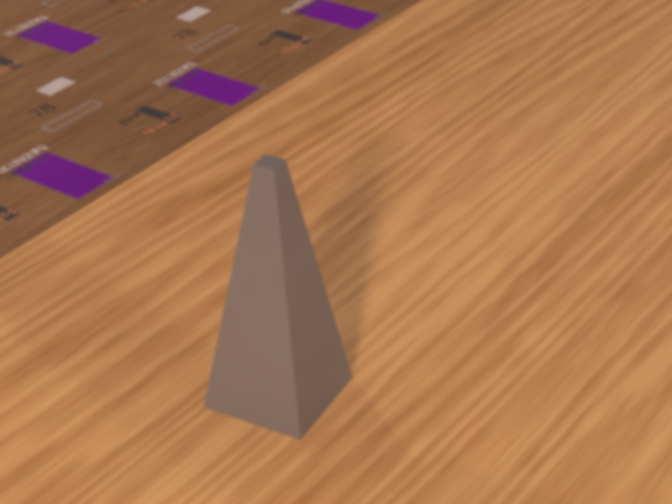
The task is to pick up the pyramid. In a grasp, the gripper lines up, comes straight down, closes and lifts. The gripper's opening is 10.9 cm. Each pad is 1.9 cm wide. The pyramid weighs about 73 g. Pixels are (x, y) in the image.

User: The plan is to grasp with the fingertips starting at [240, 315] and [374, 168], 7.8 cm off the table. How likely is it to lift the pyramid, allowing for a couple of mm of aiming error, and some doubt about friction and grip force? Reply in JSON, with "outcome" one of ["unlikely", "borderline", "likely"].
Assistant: {"outcome": "borderline"}
